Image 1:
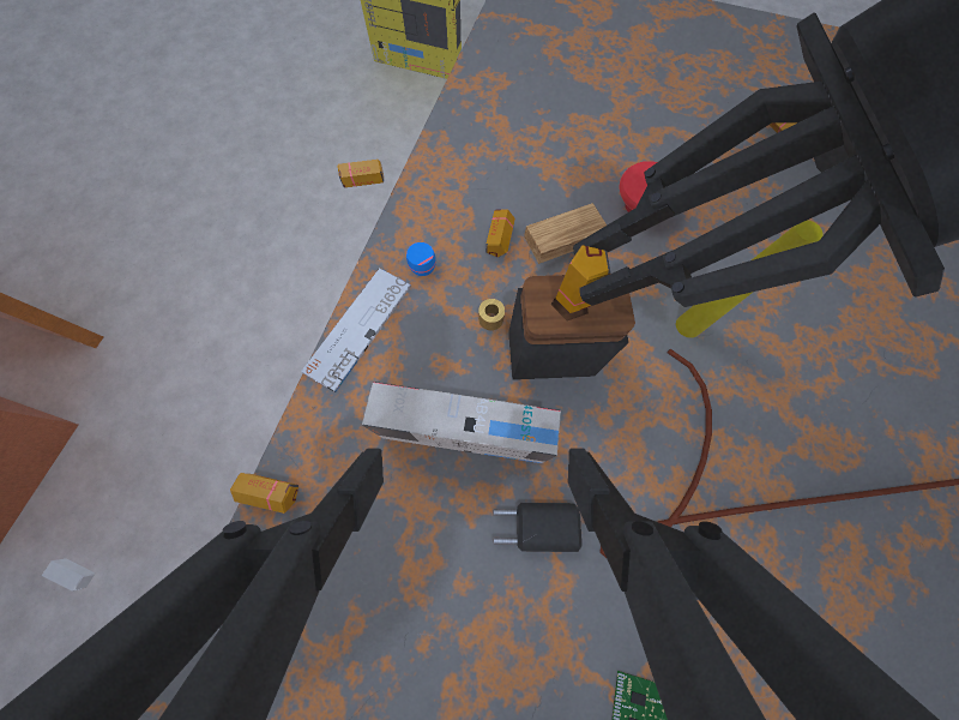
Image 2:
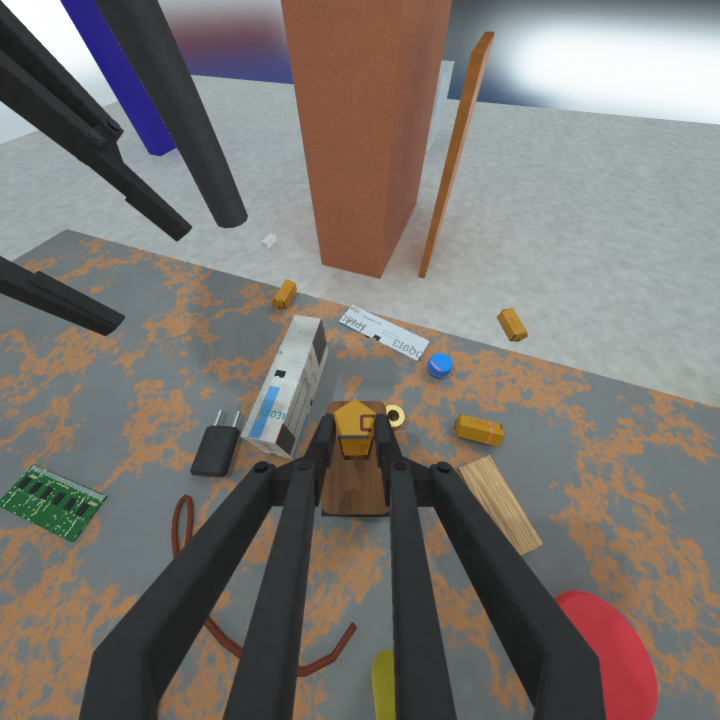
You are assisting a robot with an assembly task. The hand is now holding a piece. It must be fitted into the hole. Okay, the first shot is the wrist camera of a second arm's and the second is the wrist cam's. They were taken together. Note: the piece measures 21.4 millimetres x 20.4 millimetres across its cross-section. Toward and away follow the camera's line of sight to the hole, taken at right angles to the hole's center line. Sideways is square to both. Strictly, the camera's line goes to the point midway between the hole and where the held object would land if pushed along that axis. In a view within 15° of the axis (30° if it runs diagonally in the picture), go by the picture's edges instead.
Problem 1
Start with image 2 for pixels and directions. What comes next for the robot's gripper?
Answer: It's lined up and straight, so slide it straight in.

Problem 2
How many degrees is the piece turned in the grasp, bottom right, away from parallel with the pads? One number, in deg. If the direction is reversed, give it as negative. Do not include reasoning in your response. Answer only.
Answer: 0

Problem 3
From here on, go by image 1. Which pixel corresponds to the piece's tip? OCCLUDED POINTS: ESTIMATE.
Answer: (573, 298)

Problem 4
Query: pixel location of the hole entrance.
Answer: (570, 303)

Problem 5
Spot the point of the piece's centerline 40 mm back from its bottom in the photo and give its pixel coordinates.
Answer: (591, 261)

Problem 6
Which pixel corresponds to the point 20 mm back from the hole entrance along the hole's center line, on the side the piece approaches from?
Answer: (578, 287)

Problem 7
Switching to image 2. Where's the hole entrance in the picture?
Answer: (356, 442)

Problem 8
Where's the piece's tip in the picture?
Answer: (355, 440)

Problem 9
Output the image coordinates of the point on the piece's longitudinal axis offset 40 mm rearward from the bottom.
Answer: (354, 419)

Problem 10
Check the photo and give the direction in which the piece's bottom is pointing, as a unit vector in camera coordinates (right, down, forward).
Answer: [0.01, 0.53, 0.85]

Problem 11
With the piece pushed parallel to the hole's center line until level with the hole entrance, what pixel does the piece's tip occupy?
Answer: (356, 443)

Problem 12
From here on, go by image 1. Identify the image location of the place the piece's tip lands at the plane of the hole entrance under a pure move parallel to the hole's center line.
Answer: (570, 303)
